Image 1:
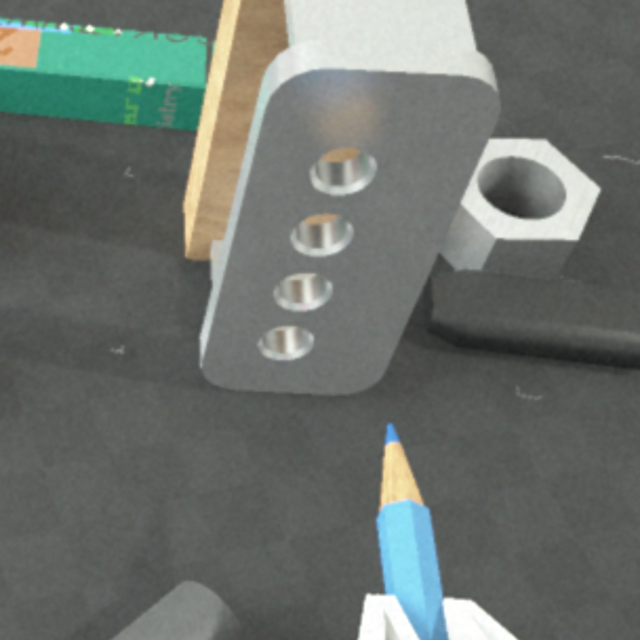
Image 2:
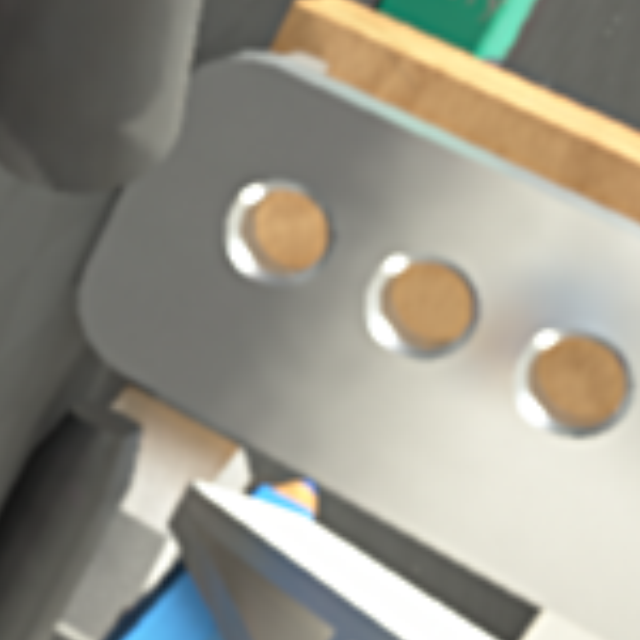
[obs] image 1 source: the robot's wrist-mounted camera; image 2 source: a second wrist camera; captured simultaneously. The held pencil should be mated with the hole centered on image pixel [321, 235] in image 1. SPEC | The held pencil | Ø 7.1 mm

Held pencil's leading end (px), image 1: [390, 425]
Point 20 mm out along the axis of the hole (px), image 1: [333, 340]
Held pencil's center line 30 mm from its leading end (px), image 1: [414, 601]
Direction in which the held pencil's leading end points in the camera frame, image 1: [0.08, -0.78, 0.62]
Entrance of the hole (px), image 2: [573, 384]
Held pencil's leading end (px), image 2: [307, 485]
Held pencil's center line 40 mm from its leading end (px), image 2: [193, 623]
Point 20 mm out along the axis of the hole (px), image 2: [524, 429]
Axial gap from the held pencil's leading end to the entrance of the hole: 27 mm
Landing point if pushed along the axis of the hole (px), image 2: [392, 422]
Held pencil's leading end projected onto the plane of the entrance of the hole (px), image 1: [371, 286]
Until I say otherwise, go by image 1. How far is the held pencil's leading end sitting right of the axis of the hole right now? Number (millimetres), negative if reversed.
6
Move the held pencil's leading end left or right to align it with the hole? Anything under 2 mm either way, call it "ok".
Left
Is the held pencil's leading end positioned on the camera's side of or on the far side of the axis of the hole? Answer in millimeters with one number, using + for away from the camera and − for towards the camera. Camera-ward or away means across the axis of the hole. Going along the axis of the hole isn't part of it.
14
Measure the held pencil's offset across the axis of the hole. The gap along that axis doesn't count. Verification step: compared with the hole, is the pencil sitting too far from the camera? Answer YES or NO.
YES
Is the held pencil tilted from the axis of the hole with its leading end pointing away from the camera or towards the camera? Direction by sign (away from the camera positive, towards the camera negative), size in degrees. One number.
5
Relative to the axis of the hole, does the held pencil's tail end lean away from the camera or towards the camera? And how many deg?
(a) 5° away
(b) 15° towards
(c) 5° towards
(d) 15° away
c
